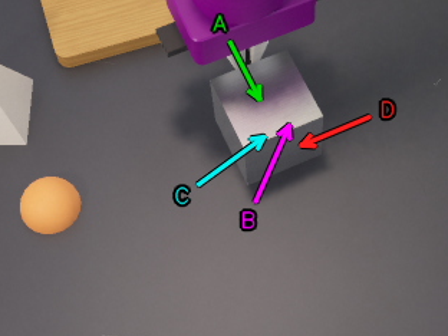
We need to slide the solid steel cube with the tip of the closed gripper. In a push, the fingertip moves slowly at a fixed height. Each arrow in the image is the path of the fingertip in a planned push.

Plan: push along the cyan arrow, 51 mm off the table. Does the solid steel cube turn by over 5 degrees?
Yes
